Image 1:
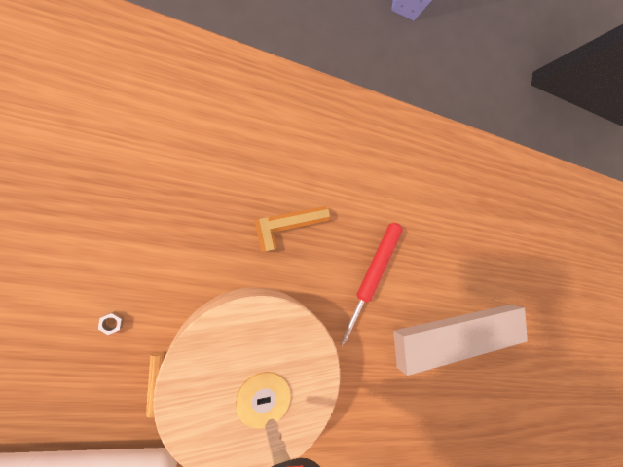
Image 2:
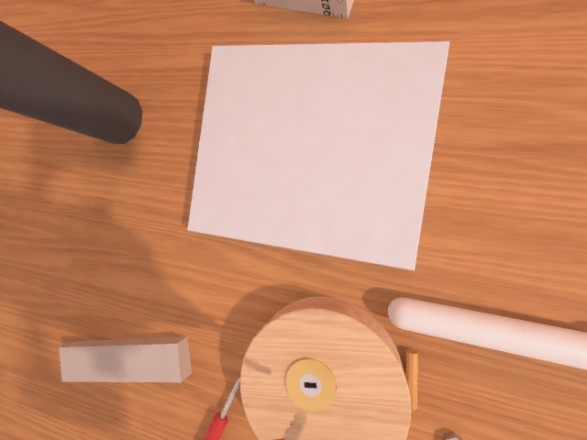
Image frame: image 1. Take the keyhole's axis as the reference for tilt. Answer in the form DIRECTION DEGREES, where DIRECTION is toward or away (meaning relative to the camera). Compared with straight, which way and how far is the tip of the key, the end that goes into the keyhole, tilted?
toward 6
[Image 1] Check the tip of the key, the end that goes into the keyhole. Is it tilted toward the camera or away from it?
Toward the camera
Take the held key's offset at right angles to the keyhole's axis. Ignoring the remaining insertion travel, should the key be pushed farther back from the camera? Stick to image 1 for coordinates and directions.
Yes.
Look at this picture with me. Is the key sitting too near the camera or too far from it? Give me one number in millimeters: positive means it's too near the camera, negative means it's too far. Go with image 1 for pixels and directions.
+2 mm
